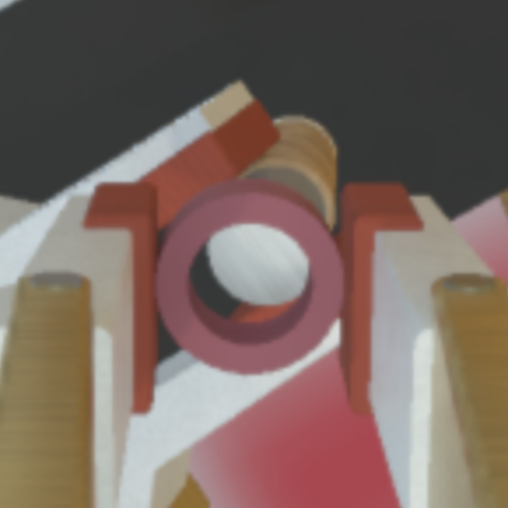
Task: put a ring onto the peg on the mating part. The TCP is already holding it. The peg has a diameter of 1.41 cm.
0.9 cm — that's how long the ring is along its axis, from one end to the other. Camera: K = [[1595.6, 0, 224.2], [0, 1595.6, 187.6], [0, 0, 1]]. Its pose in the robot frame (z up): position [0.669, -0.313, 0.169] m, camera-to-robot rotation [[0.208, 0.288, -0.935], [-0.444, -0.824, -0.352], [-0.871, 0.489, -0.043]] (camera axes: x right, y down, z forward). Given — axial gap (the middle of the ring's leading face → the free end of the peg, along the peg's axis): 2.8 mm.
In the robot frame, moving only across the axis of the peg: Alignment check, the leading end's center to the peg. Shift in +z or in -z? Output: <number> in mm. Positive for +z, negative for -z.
-2.5

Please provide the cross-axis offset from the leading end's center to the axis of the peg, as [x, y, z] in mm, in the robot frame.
[0.3, 0.6, -2.5]

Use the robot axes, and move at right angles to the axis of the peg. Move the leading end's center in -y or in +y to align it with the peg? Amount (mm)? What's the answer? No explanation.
+y, 0.6 mm

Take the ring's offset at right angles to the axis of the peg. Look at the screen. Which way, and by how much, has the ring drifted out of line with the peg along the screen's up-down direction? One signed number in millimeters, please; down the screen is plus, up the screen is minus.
+1.6 mm

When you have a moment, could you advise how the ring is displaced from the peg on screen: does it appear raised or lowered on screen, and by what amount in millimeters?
Lowered, 1.6 mm

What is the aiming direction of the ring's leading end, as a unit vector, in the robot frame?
[-0.98, -0.17, -0.14]

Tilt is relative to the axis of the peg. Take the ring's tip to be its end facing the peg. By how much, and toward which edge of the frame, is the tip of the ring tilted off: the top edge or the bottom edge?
6° toward the top edge

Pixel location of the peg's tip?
(266, 248)

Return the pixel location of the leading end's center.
(248, 265)

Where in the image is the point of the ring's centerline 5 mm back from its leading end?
(249, 276)

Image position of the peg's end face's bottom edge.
(266, 305)

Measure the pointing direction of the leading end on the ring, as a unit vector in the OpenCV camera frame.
[-0.01, -0.21, 0.98]

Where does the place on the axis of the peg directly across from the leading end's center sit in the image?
(265, 252)

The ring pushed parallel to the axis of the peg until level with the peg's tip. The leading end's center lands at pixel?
(249, 261)
